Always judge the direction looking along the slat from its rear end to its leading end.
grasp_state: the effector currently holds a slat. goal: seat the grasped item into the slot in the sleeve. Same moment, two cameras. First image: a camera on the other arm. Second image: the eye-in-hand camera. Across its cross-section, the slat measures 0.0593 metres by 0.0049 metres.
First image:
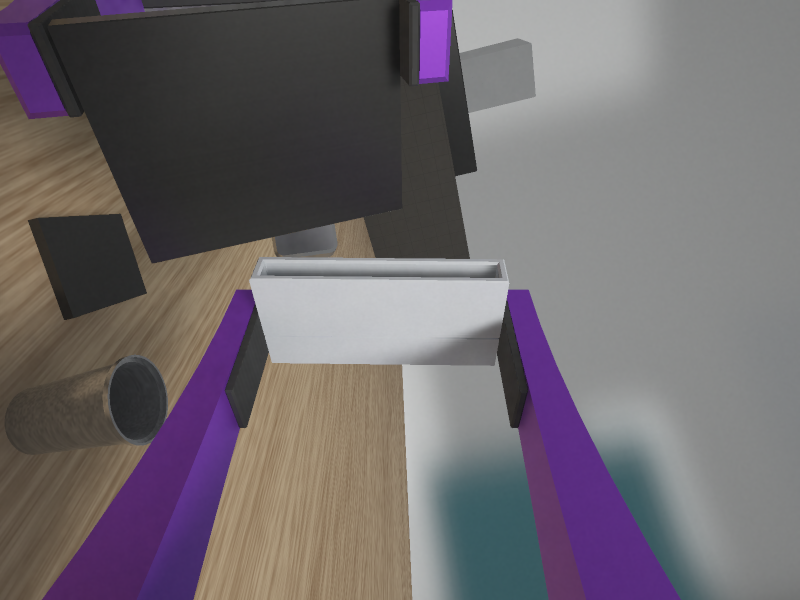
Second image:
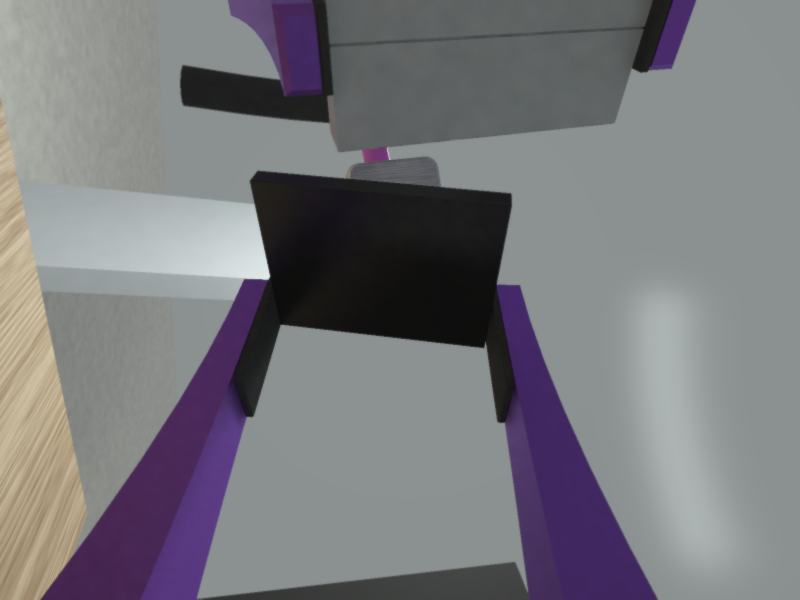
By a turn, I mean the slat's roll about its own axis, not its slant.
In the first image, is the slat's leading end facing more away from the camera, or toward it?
away
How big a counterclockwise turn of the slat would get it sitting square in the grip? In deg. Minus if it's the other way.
-7
